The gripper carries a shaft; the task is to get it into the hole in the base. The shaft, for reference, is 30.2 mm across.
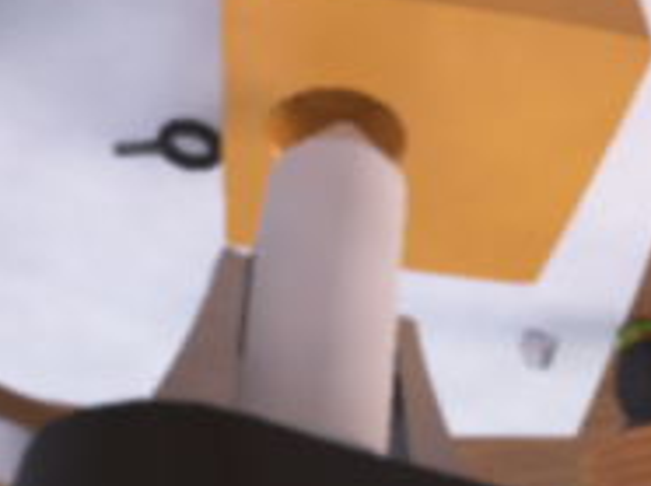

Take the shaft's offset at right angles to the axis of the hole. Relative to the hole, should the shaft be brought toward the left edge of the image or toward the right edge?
It should be brought toward the left edge.
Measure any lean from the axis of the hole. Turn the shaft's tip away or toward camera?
toward
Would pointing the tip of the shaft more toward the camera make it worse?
No
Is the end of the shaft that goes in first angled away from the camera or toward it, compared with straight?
away
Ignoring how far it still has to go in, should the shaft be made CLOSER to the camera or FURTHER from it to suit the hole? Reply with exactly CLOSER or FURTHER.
FURTHER
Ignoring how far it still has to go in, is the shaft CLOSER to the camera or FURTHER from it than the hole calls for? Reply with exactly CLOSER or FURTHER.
CLOSER
